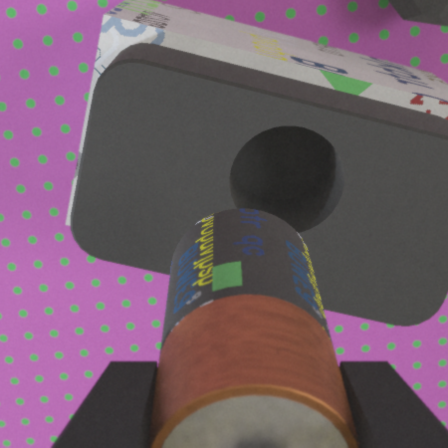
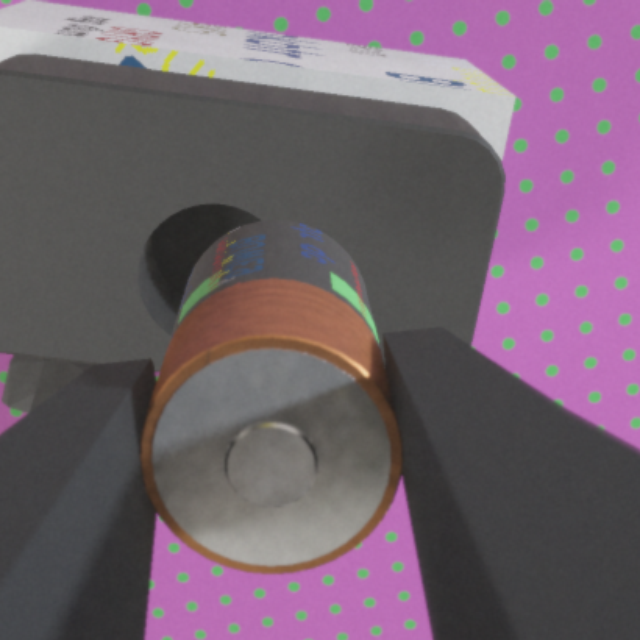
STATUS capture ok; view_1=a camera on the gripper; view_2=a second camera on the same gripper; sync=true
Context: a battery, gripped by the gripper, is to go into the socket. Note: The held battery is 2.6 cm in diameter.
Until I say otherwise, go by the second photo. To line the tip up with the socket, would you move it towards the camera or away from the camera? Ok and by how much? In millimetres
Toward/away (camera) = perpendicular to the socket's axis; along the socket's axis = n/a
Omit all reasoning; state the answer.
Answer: 7.5 mm away
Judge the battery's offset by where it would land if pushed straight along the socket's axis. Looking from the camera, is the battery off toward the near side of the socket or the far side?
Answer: Near side
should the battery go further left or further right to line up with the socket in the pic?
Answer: further left
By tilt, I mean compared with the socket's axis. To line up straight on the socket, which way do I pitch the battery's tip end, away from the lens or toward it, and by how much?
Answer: Toward the lens, 2°
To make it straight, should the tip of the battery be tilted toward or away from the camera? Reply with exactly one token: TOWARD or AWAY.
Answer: TOWARD
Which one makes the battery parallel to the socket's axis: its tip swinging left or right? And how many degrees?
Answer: 1 degree left
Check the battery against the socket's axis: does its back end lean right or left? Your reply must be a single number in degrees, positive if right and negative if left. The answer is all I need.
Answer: -1
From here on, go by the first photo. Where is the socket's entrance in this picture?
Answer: (286, 181)
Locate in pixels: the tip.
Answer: (241, 271)
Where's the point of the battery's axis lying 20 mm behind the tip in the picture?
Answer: (245, 332)
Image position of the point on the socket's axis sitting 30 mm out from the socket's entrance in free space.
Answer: (300, 234)
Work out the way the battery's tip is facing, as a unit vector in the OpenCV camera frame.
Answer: [-0.01, -0.40, 0.92]
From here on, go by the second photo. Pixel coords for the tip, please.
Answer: (275, 310)
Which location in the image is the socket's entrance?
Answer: (214, 278)
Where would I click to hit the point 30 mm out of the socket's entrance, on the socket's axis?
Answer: (203, 340)
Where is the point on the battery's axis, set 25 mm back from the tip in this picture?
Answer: (274, 372)
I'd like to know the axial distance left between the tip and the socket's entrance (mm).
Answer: 35.2
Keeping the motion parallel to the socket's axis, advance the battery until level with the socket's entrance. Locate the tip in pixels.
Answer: (275, 242)
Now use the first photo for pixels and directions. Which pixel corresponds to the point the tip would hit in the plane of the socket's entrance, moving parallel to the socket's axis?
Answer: (237, 203)
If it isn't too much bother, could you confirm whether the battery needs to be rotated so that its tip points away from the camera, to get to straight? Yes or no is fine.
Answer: Yes
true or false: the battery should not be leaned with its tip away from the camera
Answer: false
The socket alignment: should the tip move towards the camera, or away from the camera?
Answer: Towards
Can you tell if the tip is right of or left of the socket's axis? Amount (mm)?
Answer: 12.0 mm left
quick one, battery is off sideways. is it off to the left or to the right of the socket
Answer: to the left
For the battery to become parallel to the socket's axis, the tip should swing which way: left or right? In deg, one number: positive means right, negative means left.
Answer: 0
